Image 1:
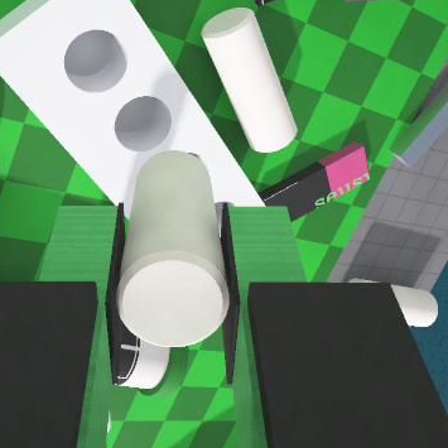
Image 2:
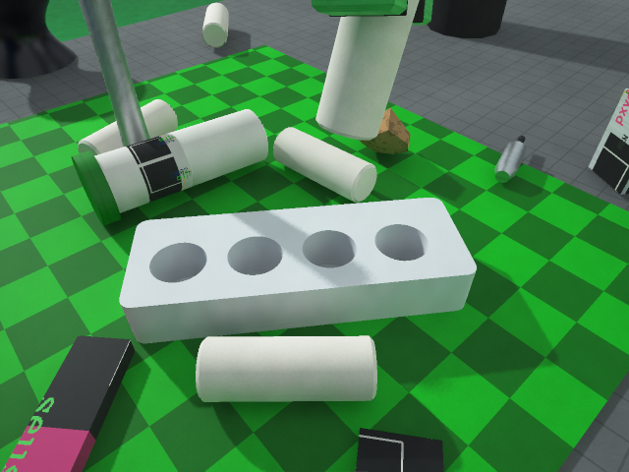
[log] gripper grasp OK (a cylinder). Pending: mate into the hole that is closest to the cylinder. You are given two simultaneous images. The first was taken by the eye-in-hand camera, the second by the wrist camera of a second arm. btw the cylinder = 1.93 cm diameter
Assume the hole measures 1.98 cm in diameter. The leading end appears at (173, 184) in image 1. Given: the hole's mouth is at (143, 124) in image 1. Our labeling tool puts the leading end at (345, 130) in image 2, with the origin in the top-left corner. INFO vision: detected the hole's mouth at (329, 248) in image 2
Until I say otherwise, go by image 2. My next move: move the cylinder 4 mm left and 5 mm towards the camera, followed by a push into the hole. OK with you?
Not yet. Swing the cylinder's back end 13.1° left and 16.9° towards the camera, pivoting on its leading end. Then make that move, and slide it straight in.
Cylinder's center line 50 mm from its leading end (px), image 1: (172, 295)
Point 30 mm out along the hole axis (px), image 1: (174, 162)
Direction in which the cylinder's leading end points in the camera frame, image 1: [0.00, -0.33, 0.94]
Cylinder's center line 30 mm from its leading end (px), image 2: (374, 25)
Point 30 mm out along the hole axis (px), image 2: (331, 180)
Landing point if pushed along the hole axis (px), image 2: (340, 239)
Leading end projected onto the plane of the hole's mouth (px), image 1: (125, 122)

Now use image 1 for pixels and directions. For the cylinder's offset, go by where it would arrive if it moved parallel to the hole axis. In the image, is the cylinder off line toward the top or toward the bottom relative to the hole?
Toward the top

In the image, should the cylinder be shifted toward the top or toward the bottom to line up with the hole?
Toward the bottom
